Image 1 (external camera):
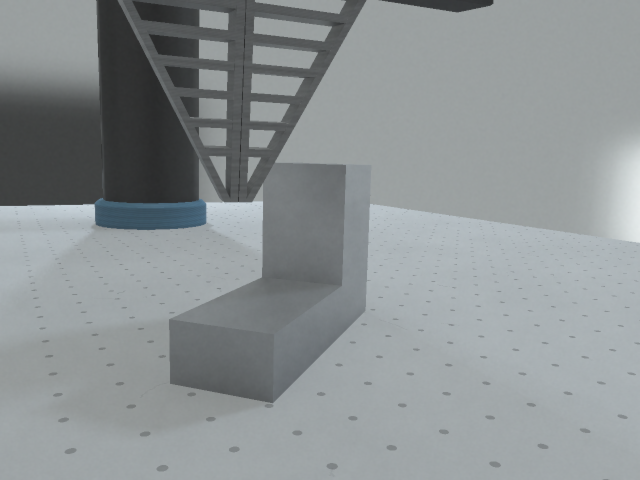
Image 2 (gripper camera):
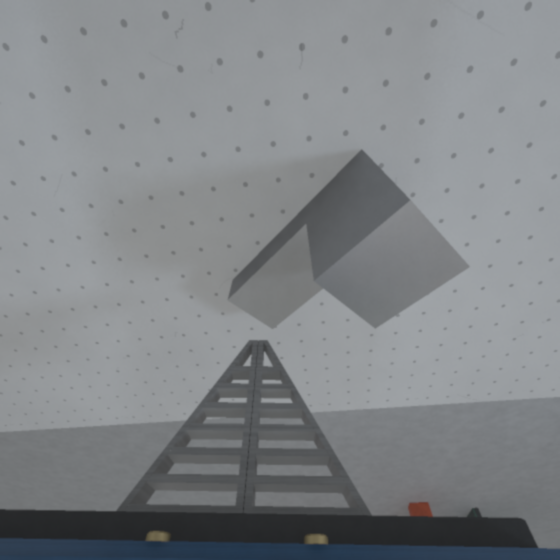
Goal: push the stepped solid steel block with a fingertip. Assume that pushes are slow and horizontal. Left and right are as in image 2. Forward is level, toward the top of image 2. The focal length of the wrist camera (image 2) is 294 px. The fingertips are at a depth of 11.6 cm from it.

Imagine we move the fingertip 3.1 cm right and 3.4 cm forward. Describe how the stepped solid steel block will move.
It slides along with almost no turn.

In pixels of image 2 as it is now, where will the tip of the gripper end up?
(348, 274)
